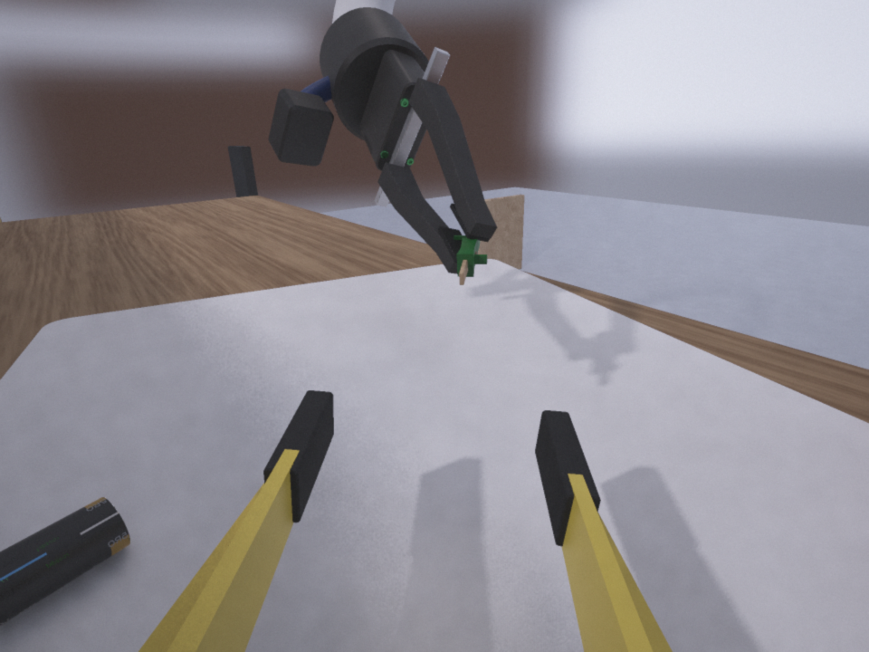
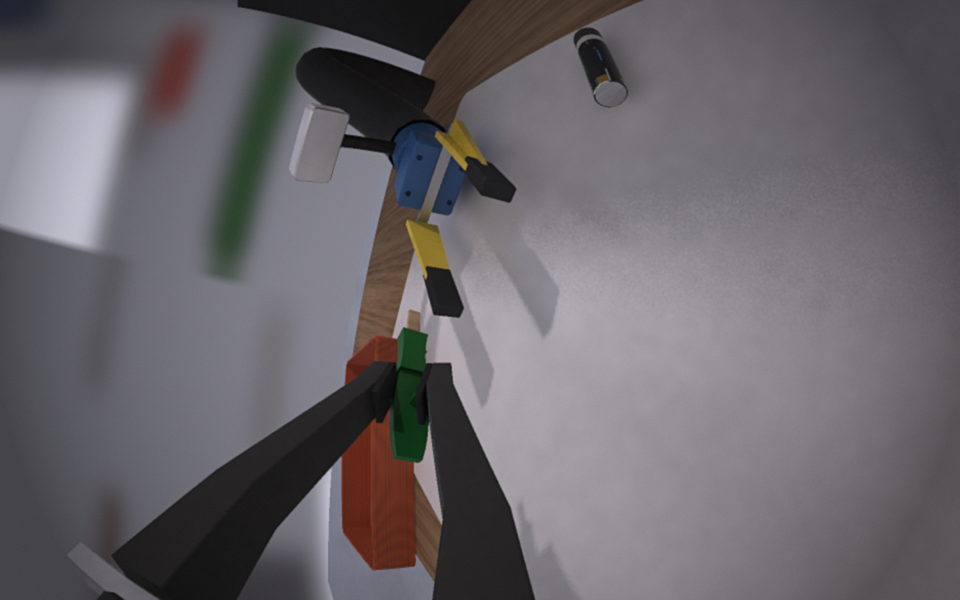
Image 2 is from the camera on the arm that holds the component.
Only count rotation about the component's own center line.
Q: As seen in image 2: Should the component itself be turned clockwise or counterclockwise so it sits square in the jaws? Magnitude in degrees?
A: 29° counterclockwise
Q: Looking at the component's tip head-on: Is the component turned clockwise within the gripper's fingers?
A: no
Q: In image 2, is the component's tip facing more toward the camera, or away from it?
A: away
